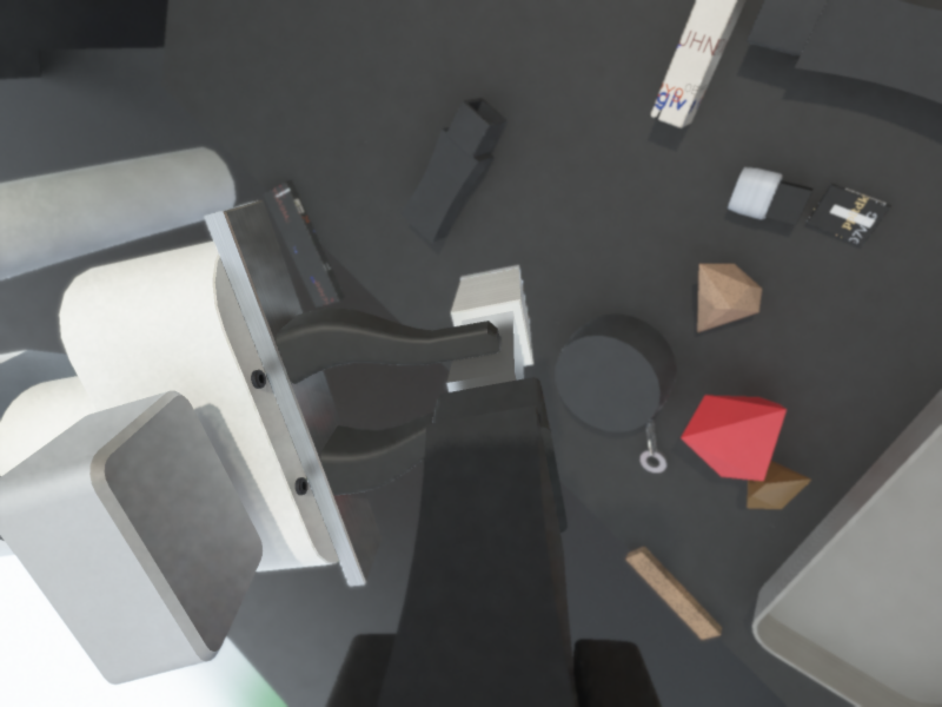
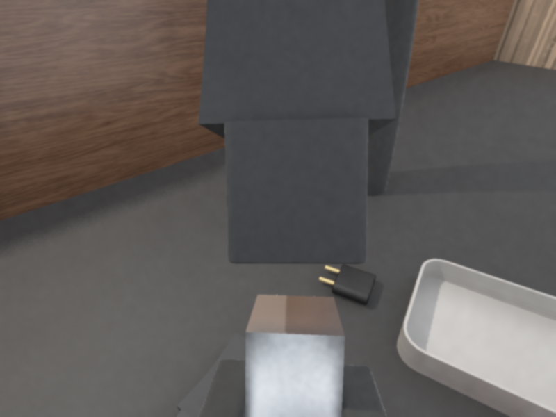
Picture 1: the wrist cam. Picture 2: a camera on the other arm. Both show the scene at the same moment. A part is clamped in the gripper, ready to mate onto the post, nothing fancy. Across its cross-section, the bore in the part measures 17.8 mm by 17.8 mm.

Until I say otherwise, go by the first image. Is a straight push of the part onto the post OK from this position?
Not yet. Swing the part's back end 2 deg farther from the camera, pivoting on its leading end. Move the part 3 mm left and 1 mm farther from the camera. Then push it straight on.

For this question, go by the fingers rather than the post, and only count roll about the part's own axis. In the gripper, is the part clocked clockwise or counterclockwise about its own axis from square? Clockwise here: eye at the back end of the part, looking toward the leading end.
Counterclockwise

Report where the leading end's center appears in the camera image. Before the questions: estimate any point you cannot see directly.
(497, 431)

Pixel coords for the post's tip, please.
(487, 407)

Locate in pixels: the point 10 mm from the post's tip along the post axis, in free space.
(485, 427)

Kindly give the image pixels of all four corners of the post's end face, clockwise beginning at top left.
(446, 383), (514, 371), (527, 431), (462, 441)

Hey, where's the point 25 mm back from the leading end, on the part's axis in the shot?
(498, 495)

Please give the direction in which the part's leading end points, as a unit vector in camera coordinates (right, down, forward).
[0.04, -0.35, 0.94]

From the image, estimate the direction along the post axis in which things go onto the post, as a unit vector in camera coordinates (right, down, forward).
[0.06, -0.38, 0.92]

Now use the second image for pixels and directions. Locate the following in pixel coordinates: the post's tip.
(295, 312)

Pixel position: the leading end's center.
(297, 249)

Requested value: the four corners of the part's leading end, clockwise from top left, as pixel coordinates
(248, 238), (347, 238), (368, 264), (226, 264)

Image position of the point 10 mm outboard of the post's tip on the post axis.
(296, 263)

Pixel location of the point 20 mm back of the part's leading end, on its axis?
(296, 148)

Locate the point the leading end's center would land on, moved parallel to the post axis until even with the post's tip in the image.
(295, 306)

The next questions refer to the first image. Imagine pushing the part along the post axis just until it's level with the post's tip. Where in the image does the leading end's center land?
(498, 406)

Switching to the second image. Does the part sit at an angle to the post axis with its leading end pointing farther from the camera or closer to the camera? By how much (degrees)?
2 deg closer

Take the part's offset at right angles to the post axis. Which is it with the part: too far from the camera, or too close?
Too far from the camera, 3 mm.
